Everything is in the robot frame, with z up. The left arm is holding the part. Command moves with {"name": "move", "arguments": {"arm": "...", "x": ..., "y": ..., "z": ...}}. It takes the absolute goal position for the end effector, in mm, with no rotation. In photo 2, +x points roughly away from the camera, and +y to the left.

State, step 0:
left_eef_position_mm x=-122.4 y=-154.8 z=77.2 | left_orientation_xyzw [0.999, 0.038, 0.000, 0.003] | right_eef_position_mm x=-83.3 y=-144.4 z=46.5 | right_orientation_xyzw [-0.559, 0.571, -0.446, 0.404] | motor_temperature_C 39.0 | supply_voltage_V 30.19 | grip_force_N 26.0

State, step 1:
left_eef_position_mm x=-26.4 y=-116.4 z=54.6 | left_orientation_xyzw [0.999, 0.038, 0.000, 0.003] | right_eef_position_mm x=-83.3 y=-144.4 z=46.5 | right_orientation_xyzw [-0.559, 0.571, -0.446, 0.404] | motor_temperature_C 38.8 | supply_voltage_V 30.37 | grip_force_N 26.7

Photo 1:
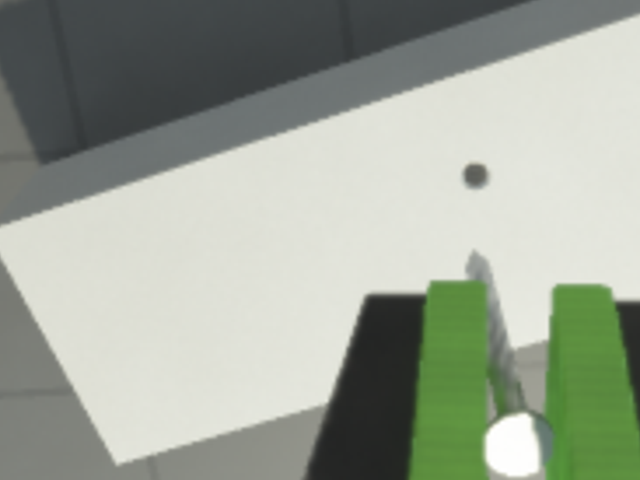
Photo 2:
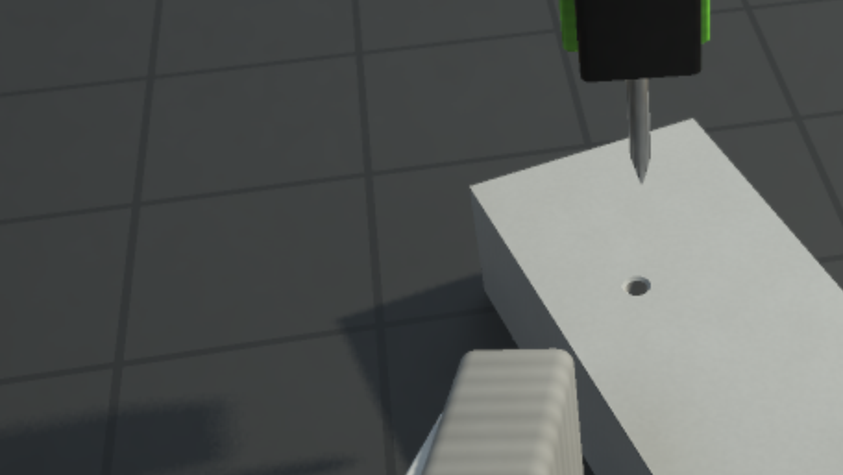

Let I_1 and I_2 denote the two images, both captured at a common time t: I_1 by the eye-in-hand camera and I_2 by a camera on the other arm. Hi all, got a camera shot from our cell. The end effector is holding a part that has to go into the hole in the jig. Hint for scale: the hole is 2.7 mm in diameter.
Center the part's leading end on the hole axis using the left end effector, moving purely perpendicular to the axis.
{"name": "move", "arguments": {"arm": "left", "x": -26.5, "y": -115.3, "z": 54.6}}

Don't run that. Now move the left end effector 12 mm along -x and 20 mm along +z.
{"name": "move", "arguments": {"arm": "left", "x": -38.4, "y": -116.4, "z": 74.6}}

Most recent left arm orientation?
[0.999, 0.038, 0.000, 0.003]
